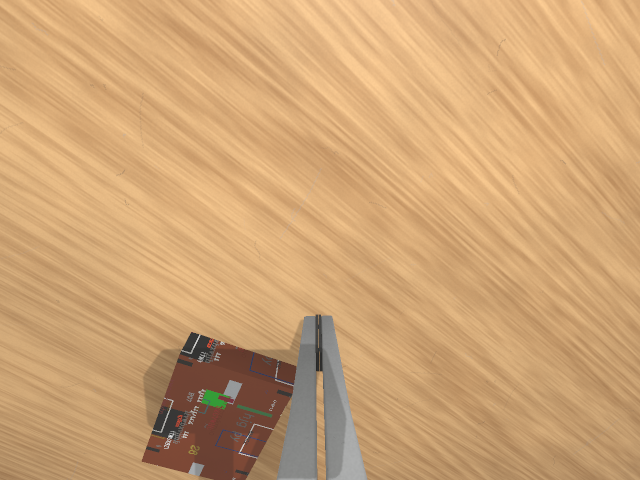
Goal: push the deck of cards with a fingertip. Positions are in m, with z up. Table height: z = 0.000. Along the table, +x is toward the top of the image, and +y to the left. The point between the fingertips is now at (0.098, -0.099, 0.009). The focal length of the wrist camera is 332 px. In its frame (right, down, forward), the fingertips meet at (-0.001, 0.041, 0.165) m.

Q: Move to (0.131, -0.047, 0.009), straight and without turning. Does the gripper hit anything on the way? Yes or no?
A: No

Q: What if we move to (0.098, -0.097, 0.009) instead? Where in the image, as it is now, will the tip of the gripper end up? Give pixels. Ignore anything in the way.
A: (314, 323)

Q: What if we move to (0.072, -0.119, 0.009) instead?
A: (356, 362)

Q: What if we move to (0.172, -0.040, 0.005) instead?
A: (177, 170)
